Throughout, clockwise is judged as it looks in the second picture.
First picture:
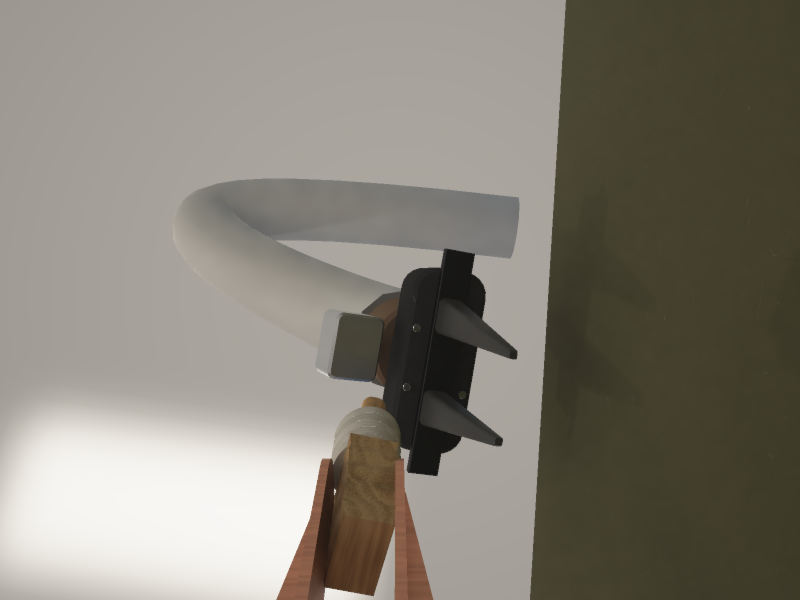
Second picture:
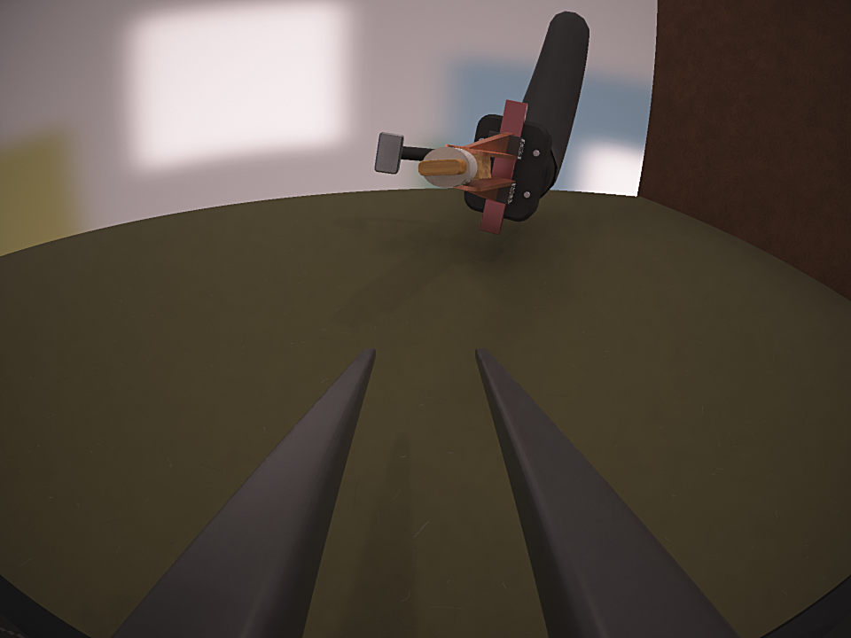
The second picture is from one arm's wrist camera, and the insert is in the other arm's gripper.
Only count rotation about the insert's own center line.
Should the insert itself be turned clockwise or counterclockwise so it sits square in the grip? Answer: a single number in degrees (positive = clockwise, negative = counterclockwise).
+13
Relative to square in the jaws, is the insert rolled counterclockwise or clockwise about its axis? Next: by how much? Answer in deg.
13° counterclockwise
